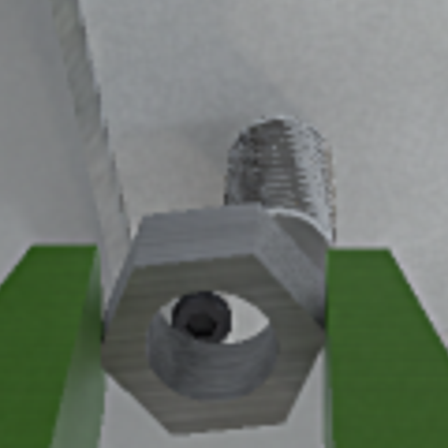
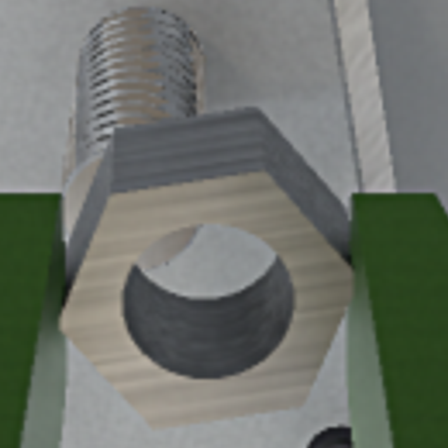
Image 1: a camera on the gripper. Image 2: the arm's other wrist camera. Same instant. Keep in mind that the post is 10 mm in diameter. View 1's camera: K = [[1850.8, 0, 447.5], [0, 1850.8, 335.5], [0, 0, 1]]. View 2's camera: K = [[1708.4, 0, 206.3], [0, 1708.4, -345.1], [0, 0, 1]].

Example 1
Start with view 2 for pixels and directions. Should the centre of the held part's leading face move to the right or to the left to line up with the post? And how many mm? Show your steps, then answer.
Leading end at [204, 226], post at [130, 212]
Gap along the axis ≈ 3.3 mm
Pushed straight on, it lands at [205, 198]
Its miss has a component of 73.6 px to the right
Scale that way ≈ 14.94 px/mm
Offset = 73.6 / 14.94 = 4.9 mm
So: left, 4.9 mm
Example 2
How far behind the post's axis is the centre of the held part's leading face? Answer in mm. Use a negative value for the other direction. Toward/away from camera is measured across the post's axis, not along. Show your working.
View 2: leading end at [204, 226], post at [130, 212]
View 1: leading end at [218, 291], post at [279, 262]
Let g be the gap along the axis, d the offset away from view 2's camera, and s the offset to the right in view 2
s ≈ 4.9 mm
In view 2 it looks 0.6 mm out along the axis: 0.55 g + 0.83 d - 0.03 s = 0.6
In view 1 it looks 2.5 mm out along the axis: 0.46 g - 0.89 d - 0.03 s = 2.5
Solving: g = 3.3 mm, d = -1.3 mm
So: -1.3
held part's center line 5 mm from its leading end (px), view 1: [214, 323]
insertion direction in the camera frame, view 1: [-0.07, -0.49, 0.87]
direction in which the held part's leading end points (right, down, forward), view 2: [-0.03, -0.21, 0.98]
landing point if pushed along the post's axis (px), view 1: [219, 272]
